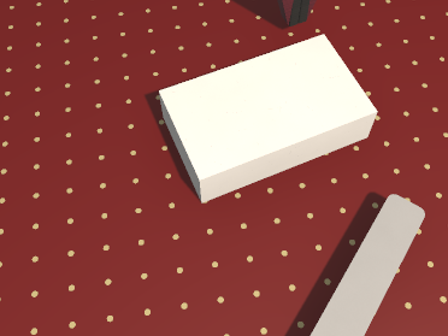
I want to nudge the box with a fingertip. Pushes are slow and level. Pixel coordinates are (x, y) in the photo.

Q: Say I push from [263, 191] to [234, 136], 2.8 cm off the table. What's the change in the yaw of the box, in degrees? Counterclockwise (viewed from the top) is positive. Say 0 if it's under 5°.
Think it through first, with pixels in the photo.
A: In the photo, it goes mostly up.
The center of mass is at [265, 114]. Projected to the push's height, it's at [266, 105].
The push's line passes left of the center of mass.
Pushing up, left of the center of mass, turns it clockwise.
Answer: -17
